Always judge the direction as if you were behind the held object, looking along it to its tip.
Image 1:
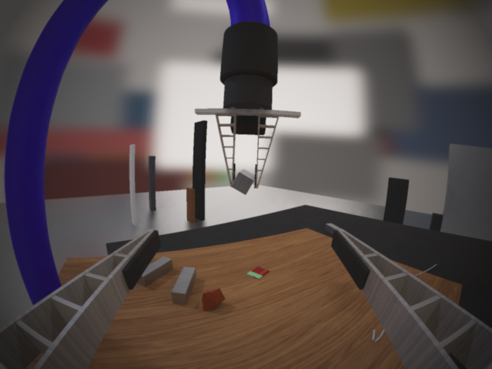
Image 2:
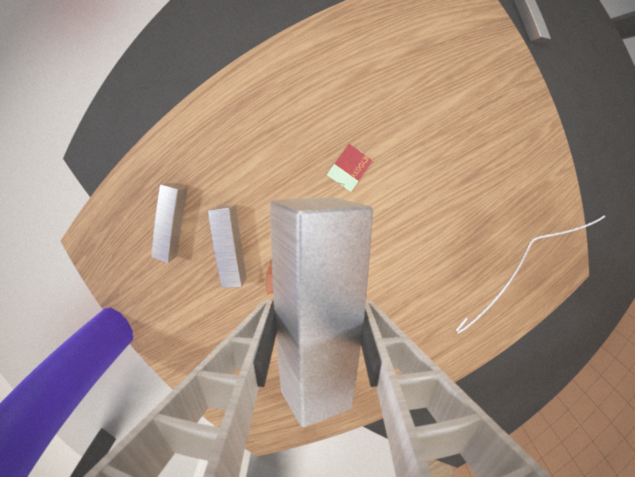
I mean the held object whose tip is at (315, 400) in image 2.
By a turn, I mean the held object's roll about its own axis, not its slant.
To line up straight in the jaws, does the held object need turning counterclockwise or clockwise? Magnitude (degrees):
Clockwise, 27.0°

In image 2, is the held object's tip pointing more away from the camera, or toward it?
Away

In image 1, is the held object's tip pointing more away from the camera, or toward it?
Toward
